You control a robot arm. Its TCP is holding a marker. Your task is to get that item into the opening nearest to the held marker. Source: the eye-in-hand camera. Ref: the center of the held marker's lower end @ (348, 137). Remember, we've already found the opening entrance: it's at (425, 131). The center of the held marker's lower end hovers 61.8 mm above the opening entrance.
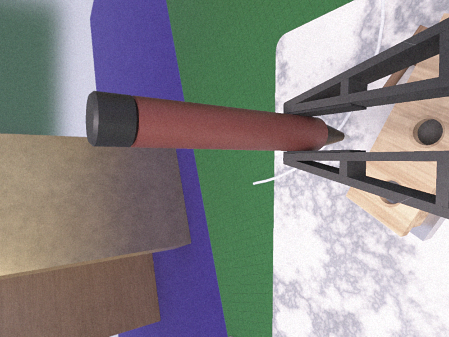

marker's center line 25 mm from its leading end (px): (314, 134)
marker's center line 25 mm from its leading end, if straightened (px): (314, 134)
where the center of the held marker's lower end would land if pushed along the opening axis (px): (410, 141)
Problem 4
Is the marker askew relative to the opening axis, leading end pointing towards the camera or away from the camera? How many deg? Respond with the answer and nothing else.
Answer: 0.0°
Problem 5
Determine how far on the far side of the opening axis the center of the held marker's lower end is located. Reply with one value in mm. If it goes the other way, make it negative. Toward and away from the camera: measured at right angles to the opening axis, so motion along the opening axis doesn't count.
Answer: 7
